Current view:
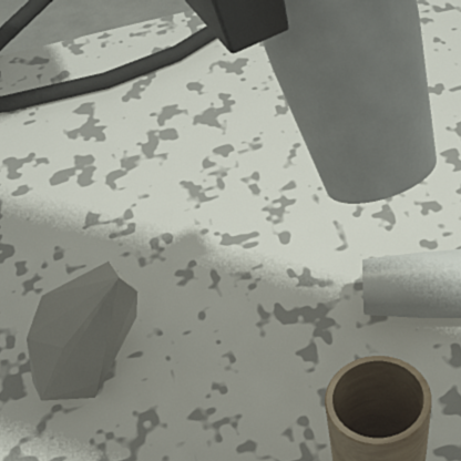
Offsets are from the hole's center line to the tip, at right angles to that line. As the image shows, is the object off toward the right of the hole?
Yes

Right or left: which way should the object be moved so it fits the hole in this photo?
left

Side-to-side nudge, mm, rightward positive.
-0.9 mm

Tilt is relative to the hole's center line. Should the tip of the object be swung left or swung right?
It should be swung left.

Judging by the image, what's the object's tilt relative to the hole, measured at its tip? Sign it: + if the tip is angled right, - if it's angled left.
14°

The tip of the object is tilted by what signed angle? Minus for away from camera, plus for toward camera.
+15°
